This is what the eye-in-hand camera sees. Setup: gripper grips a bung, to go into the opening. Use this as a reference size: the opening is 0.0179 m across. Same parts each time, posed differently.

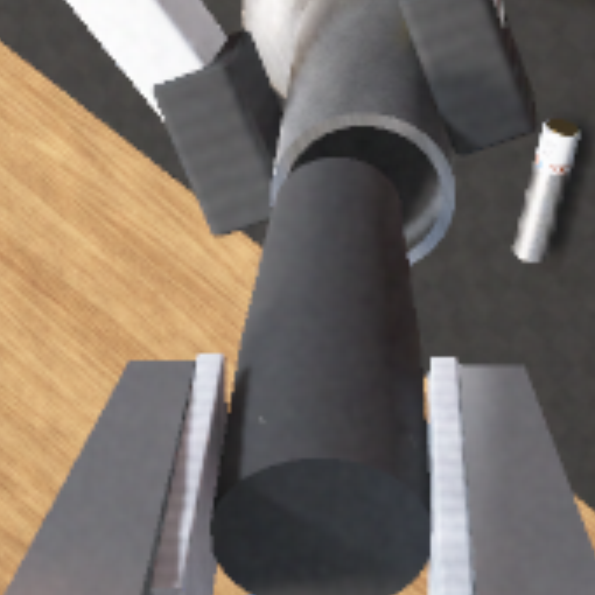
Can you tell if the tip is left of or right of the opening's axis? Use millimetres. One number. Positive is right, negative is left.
-2.8

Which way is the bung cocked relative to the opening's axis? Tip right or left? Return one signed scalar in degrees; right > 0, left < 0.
-1

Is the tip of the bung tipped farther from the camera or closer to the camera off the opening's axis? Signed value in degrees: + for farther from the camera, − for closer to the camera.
-8

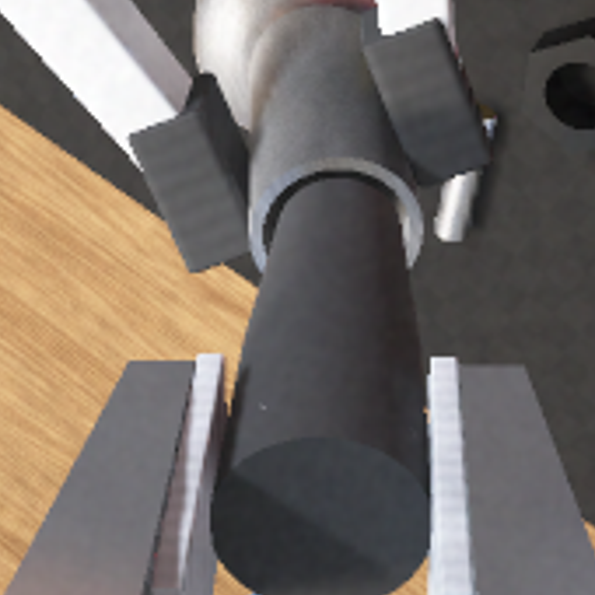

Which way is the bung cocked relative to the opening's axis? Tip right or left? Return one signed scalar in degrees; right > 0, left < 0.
5

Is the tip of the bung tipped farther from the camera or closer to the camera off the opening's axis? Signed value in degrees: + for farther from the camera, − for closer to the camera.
0

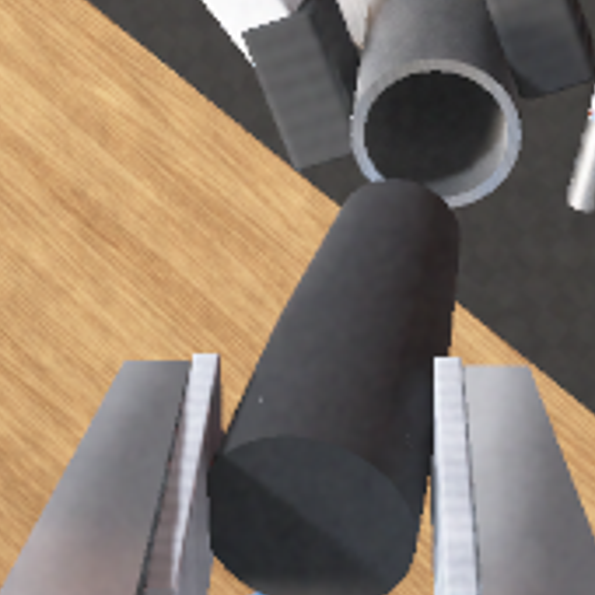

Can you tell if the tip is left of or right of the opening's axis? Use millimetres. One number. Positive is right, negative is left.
-3.8

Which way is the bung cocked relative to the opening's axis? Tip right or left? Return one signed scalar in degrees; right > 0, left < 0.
8

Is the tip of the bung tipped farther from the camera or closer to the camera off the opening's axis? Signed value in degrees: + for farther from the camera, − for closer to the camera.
-1

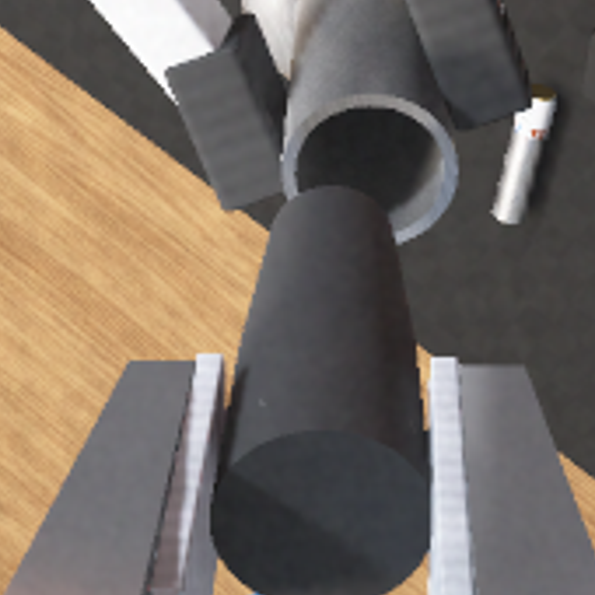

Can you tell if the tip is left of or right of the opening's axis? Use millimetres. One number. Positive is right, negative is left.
-4.4

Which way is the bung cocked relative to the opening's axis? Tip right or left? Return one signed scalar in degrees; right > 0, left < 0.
0

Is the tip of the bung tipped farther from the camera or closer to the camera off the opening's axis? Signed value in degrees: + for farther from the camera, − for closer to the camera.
2

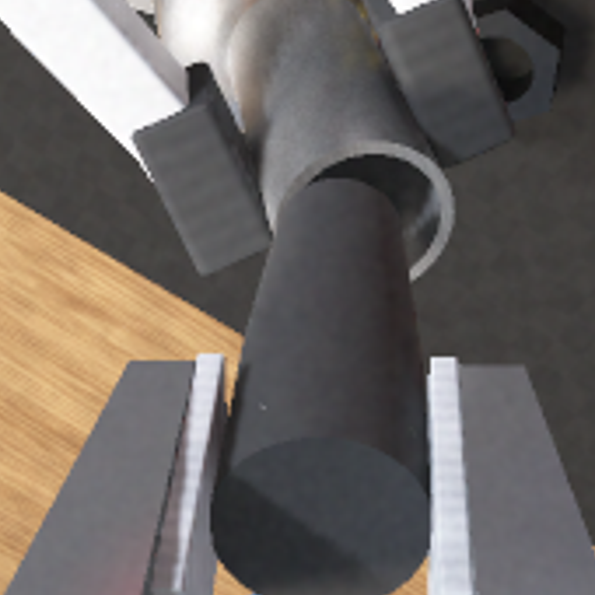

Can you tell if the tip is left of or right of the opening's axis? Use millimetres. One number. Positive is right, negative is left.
-3.1

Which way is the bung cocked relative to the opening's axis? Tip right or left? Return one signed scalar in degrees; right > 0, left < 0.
12

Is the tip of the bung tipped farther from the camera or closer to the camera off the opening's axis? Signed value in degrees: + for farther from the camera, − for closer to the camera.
4

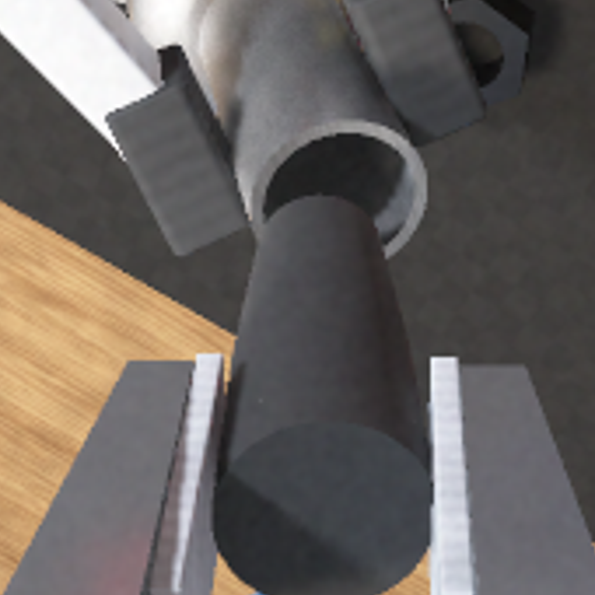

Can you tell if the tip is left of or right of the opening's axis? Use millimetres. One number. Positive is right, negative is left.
-4.2

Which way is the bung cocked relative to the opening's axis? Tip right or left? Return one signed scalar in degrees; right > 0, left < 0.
9

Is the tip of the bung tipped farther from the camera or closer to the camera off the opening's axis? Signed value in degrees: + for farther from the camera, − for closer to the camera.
8

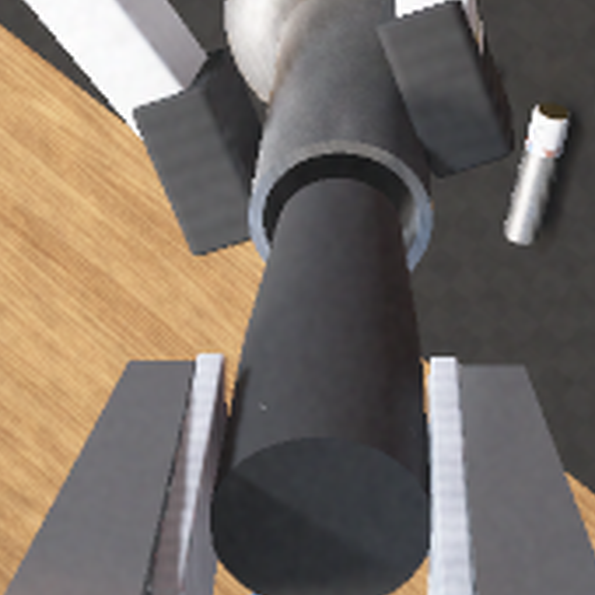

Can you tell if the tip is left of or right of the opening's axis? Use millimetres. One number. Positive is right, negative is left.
0.0

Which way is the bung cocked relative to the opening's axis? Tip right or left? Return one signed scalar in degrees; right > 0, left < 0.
0

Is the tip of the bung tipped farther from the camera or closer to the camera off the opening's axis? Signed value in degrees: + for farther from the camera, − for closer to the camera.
0

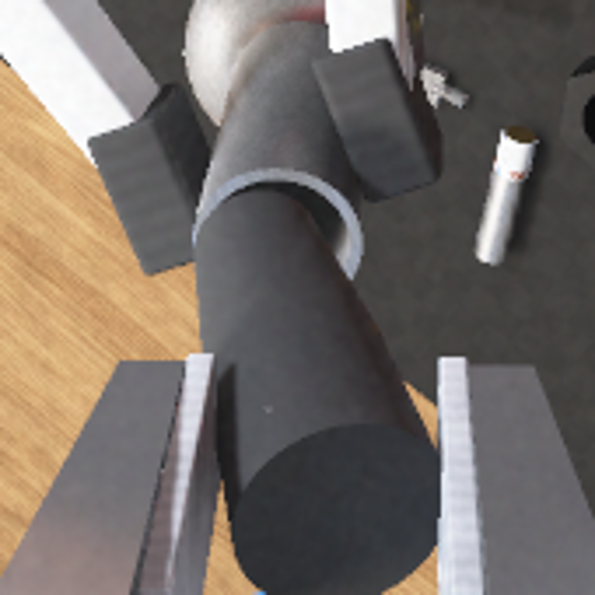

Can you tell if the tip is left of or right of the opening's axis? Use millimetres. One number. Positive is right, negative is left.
-2.4

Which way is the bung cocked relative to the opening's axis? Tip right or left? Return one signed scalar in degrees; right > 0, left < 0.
-14

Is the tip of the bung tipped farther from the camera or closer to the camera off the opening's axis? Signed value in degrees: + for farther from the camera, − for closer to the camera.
4
